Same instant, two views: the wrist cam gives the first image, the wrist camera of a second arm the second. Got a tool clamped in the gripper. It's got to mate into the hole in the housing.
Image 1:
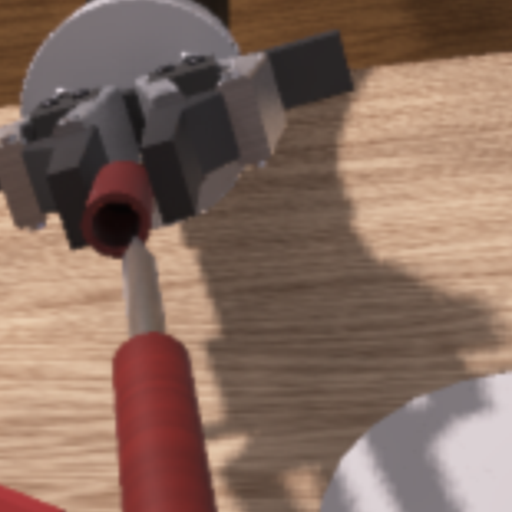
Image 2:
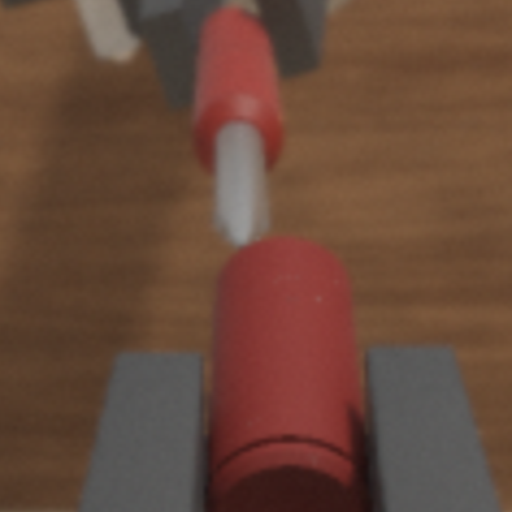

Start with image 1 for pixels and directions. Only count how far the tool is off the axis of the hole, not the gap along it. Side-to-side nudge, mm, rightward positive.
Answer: -4 mm
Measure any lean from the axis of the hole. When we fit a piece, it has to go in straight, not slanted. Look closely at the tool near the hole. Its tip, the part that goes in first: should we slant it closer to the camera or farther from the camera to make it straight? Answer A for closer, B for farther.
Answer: B
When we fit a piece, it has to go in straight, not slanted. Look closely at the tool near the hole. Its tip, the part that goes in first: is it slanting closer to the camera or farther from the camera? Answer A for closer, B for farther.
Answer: A
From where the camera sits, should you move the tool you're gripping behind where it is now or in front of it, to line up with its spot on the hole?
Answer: Behind
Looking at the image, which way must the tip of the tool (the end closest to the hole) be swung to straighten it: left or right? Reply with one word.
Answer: right
